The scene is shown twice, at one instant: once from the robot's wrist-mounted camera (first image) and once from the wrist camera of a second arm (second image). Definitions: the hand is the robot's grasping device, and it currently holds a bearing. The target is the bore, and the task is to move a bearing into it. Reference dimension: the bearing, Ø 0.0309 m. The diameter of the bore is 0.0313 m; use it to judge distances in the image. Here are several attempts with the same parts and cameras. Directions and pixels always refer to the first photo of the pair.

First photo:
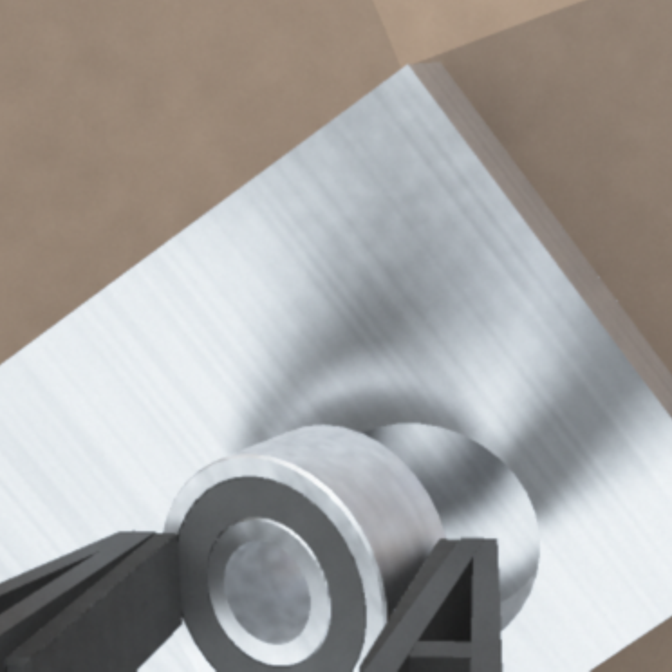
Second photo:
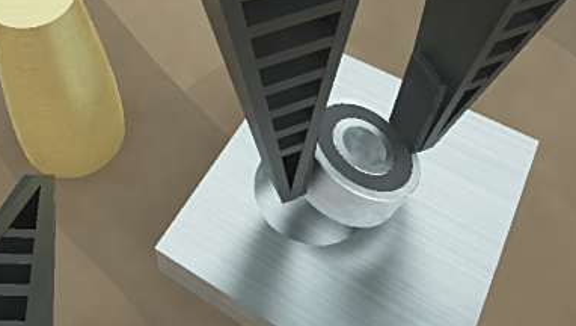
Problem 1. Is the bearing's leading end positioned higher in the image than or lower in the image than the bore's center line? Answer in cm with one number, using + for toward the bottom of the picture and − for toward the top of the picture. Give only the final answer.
-0.25
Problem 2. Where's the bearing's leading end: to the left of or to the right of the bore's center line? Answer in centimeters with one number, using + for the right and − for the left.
-0.65
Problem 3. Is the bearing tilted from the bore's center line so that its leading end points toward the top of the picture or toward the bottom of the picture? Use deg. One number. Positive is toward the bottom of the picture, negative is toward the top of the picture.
1.4
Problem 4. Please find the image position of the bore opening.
(414, 544)
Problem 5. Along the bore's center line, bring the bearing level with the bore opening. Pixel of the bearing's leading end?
(361, 525)
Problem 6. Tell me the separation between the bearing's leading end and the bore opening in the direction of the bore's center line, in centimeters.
0.82 cm

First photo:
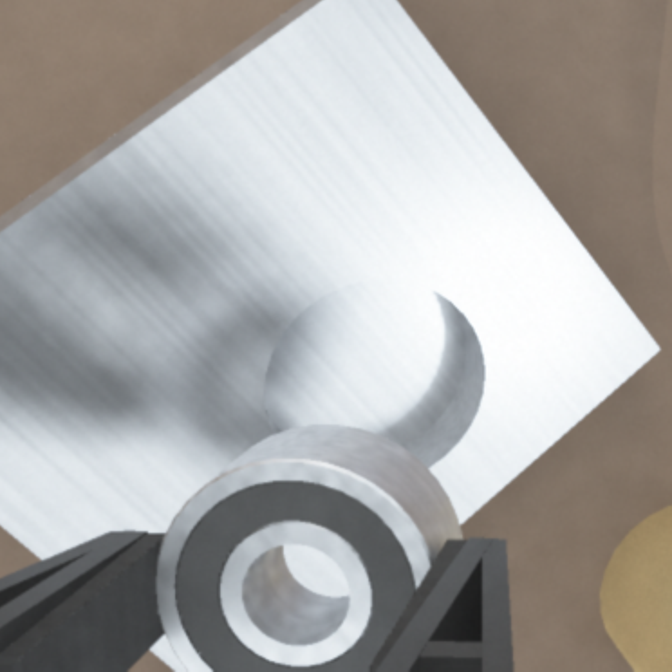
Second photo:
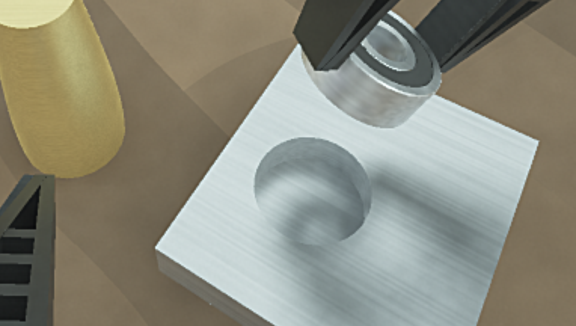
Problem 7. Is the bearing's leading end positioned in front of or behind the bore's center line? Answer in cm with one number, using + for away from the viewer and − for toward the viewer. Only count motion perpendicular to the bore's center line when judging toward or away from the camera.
0.32
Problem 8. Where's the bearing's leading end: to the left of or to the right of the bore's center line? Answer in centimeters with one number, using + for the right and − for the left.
-1.43
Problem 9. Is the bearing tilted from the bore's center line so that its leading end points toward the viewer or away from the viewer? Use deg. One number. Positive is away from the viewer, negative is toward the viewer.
13.8
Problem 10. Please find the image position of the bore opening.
(379, 384)
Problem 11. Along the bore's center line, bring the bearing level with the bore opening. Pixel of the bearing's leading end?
(294, 450)
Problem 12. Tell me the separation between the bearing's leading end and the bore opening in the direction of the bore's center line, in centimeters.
3.37 cm

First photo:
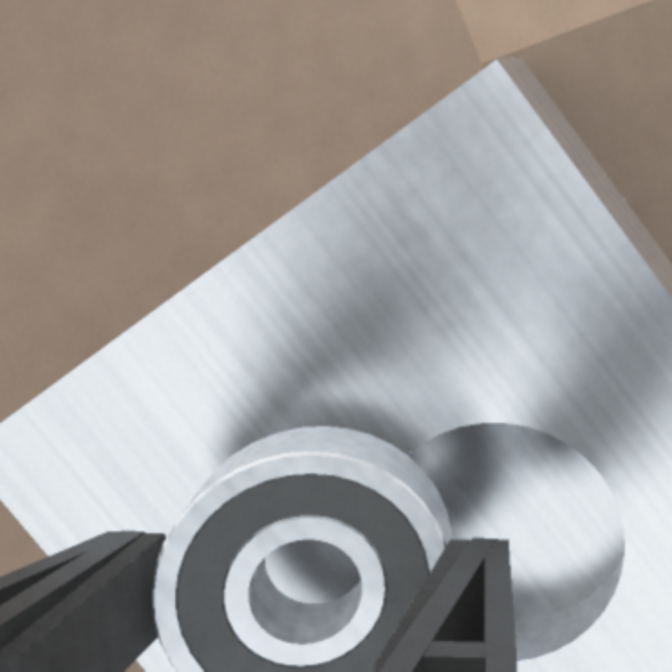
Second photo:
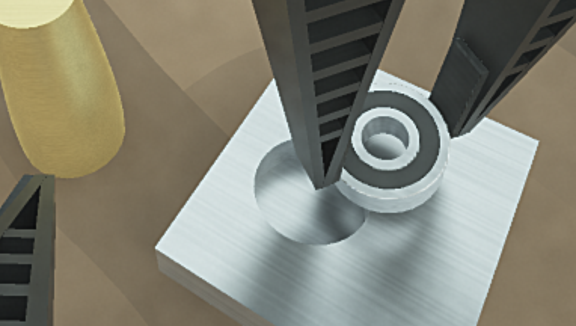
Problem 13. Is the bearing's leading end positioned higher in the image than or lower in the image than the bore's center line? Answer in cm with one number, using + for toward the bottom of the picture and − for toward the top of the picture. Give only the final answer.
-0.15
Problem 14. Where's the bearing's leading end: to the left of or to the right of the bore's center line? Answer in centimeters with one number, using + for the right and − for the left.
-1.99
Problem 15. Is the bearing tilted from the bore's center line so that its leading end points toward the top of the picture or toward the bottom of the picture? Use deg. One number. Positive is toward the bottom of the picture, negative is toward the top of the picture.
4.3
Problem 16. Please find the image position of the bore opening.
(498, 544)
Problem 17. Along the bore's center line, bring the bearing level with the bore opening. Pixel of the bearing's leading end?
(336, 532)
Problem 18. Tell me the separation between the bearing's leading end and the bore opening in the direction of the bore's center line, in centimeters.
0.67 cm

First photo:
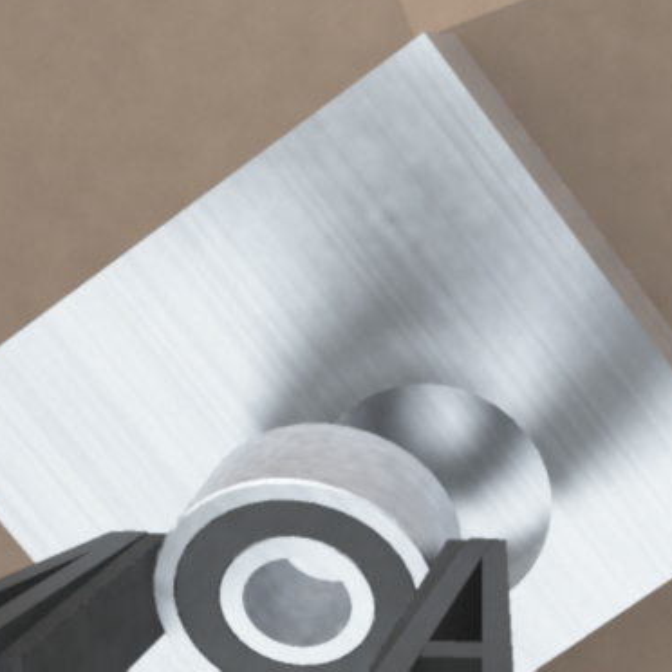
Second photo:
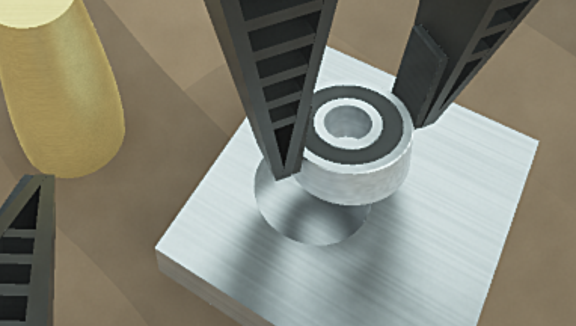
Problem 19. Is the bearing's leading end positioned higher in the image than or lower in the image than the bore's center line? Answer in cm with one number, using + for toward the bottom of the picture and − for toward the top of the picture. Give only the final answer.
-0.03
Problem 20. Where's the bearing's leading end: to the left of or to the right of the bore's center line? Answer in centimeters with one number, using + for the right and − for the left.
-0.84
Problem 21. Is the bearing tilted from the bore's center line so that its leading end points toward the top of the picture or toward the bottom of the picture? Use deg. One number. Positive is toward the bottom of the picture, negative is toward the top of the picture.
-11.8
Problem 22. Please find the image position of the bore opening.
(429, 502)
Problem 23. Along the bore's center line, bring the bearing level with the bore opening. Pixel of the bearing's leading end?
(363, 500)
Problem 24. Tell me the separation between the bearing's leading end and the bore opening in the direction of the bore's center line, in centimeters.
1.24 cm
